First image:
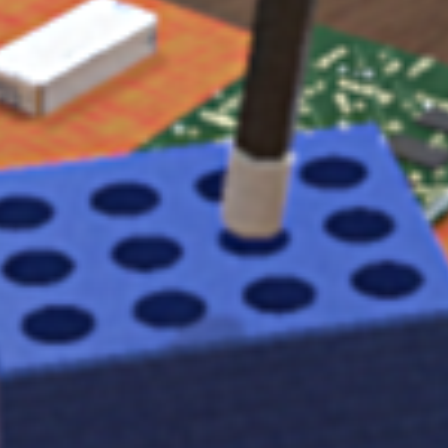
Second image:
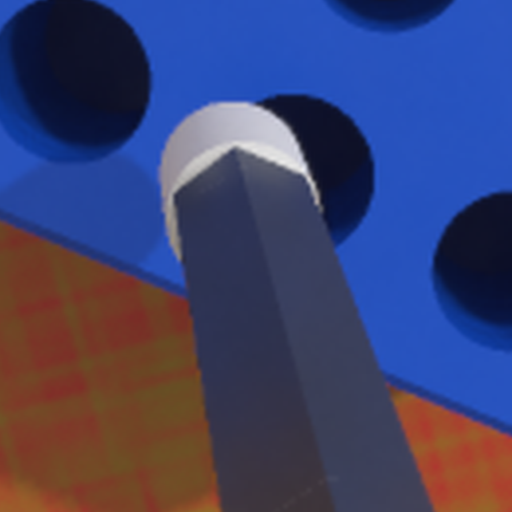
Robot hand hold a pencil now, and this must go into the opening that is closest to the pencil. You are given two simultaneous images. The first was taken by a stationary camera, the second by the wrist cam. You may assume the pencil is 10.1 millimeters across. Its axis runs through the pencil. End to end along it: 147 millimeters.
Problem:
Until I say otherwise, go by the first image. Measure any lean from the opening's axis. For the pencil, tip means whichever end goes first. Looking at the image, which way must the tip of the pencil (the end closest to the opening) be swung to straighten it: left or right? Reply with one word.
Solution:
right
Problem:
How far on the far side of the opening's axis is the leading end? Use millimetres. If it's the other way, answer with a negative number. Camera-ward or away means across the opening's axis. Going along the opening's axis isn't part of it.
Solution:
-0.4
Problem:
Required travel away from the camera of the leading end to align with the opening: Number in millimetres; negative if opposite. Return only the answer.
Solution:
0.4
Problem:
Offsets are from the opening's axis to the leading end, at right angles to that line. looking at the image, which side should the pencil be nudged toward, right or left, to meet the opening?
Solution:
right
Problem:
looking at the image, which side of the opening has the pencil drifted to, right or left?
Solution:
left
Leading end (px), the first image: [250, 225]
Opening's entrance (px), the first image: [279, 294]
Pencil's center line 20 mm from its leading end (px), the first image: [267, 118]
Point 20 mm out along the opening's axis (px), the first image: [278, 188]
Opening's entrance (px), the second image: [293, 177]
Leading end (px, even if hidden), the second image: [231, 171]
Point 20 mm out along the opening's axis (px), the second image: [283, 219]
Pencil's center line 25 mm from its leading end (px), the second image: [255, 264]
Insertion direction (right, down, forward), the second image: [0.02, -0.34, 0.94]
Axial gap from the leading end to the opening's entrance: 13.5 mm
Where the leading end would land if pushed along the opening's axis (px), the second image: [241, 146]
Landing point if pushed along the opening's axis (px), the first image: [251, 296]
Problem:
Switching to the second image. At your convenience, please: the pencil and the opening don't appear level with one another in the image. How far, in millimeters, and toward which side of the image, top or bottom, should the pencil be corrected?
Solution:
Toward the bottom, 2.3 mm
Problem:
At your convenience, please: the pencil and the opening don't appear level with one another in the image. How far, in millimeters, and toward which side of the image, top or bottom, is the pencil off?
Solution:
Toward the top, 2.3 mm
